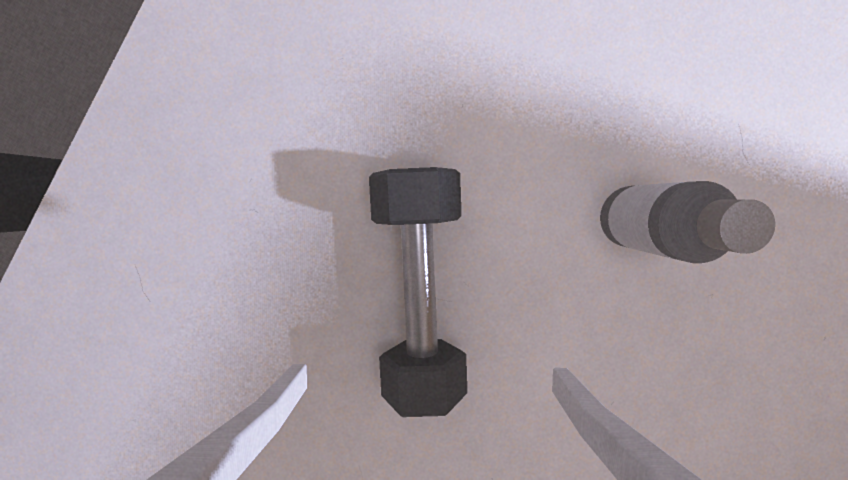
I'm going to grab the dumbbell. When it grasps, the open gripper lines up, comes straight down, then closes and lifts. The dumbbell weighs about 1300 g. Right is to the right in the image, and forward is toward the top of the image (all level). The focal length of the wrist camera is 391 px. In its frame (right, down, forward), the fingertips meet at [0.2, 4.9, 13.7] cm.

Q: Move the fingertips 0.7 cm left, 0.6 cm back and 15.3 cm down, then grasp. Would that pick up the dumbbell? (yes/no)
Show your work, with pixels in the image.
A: Open fingertips: [362, 291] and [478, 292]
Their height above the table: 3.6 cm
Way in: clear.
The fingers overlap it by 0.5 cm from their tips.
They meet a corner or a slope.
That's too steep for friction to hold.
Answer: no
